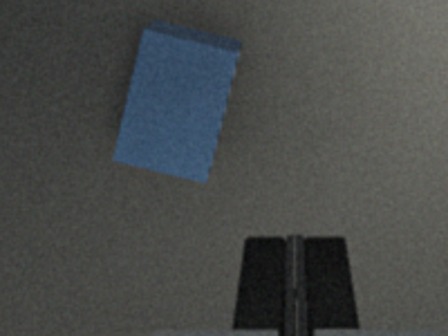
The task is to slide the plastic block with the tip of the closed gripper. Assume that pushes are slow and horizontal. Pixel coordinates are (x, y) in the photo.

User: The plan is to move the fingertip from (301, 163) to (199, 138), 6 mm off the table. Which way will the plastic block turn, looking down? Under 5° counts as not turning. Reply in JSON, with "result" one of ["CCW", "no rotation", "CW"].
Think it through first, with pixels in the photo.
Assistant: In the photo, it goes mostly left.
The center of mass is at (179, 98). Projected to the push's height, it's at (182, 95).
The push's line passes below the center of mass.
Pushing left, below the center of mass, turns it clockwise.
Answer: {"result": "CW"}
